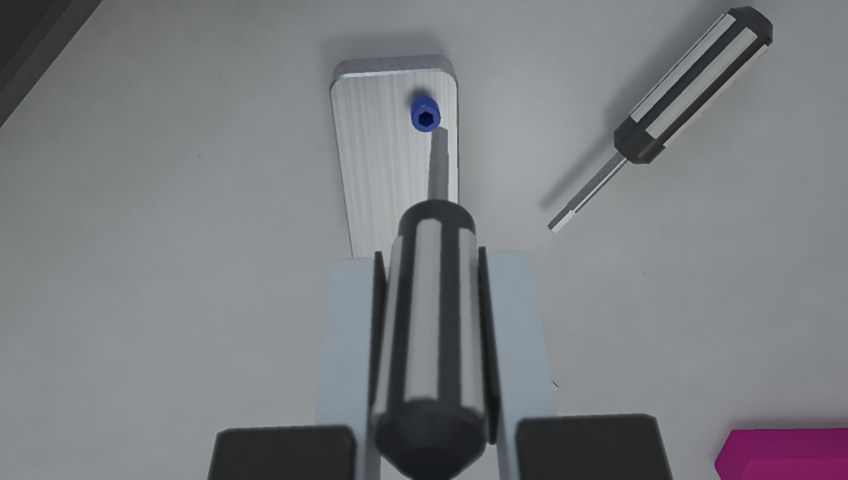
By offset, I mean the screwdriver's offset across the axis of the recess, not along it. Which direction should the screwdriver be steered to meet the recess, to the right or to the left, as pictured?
It should be steered to the left.

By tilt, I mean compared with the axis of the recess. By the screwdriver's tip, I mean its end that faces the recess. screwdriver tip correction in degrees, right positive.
-6.3

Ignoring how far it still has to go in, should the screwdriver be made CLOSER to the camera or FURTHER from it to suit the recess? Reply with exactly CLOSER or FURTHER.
FURTHER

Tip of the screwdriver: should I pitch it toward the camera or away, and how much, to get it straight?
Away, 5.0°

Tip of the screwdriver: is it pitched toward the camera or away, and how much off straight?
Toward, 5.0°
